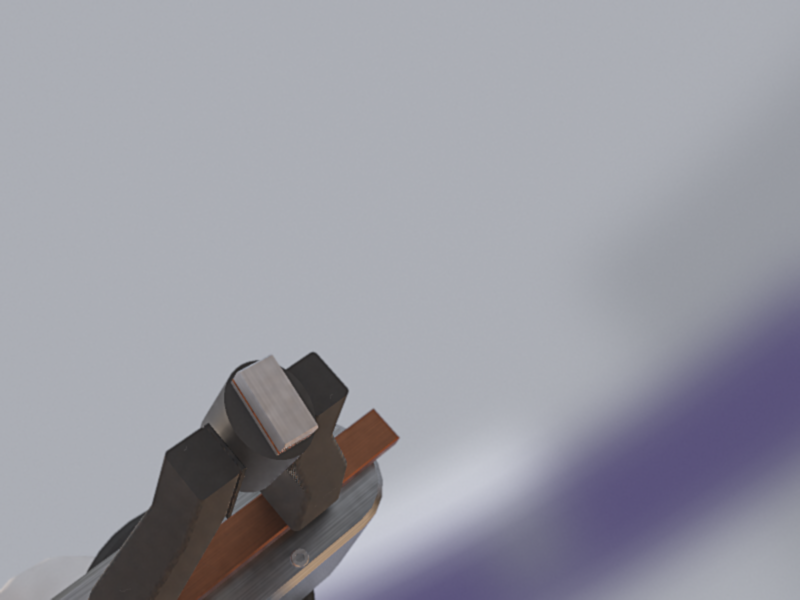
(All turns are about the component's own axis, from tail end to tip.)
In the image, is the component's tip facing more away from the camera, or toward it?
toward
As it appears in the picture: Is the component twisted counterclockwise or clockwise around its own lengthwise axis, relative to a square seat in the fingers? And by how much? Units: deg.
clockwise, 5 degrees
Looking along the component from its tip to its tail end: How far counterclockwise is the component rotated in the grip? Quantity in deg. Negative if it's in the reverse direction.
-5
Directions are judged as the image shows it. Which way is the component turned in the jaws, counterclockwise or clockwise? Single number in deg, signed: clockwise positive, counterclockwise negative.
5
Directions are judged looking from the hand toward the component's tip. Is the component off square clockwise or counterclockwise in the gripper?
counterclockwise
